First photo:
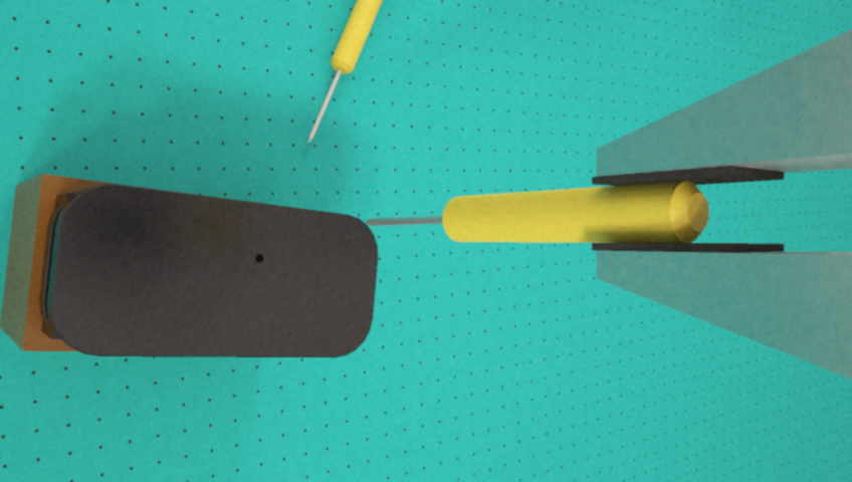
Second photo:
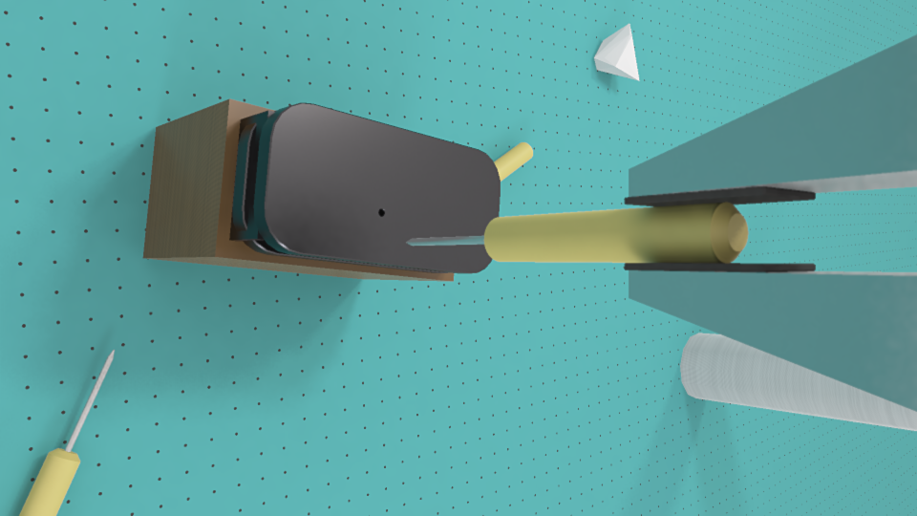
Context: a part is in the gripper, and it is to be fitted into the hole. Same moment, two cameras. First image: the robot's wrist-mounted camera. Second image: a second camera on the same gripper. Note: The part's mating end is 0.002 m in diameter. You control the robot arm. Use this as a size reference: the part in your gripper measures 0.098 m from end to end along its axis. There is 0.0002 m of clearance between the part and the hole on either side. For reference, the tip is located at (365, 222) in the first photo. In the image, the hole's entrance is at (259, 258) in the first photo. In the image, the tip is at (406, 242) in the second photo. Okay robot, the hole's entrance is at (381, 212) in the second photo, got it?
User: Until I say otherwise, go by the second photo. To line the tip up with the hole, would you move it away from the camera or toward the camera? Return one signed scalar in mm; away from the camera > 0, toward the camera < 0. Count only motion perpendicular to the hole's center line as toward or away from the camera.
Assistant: 17.0
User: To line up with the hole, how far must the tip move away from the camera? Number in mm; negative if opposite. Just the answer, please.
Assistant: 17.0
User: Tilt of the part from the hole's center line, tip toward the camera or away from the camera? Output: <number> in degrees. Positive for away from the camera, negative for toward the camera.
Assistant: 4
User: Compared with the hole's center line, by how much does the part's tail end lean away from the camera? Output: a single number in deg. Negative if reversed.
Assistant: -4
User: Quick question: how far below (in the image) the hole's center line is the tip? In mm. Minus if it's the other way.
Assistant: 9.2
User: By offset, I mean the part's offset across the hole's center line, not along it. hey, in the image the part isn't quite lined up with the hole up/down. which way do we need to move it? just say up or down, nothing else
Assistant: up
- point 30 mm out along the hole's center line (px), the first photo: (304, 261)
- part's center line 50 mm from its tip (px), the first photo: (494, 218)
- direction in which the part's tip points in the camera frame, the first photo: [-0.63, 0.00, 0.78]
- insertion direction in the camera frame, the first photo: [-0.57, -0.01, 0.82]
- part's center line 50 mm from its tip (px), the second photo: (535, 238)
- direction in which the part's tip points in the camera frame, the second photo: [-0.63, 0.00, 0.78]
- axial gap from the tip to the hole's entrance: 33.3 mm
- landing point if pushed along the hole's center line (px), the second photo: (339, 244)
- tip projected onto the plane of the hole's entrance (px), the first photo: (310, 223)
